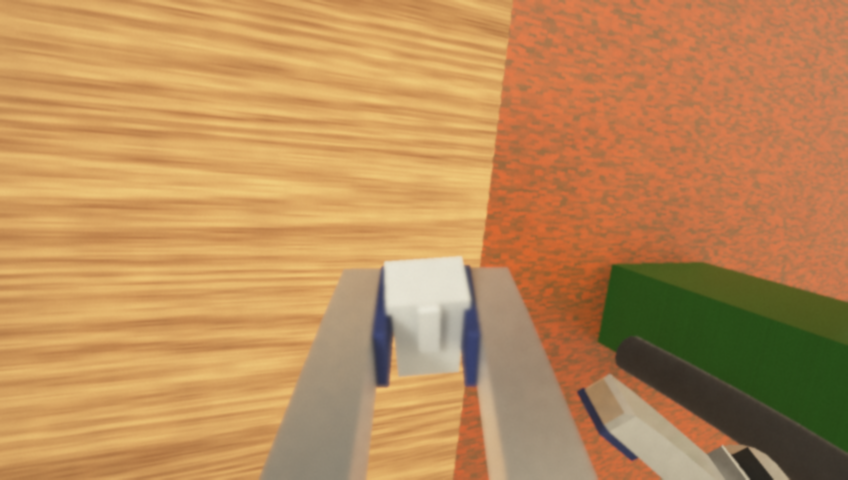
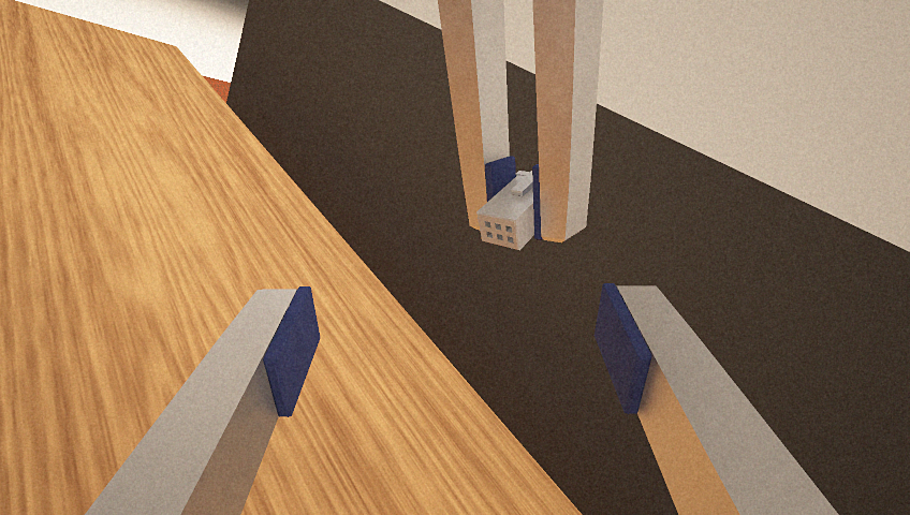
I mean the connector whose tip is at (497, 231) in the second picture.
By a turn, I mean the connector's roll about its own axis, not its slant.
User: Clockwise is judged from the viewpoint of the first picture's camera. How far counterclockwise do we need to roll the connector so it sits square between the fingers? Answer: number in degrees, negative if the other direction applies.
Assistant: -5
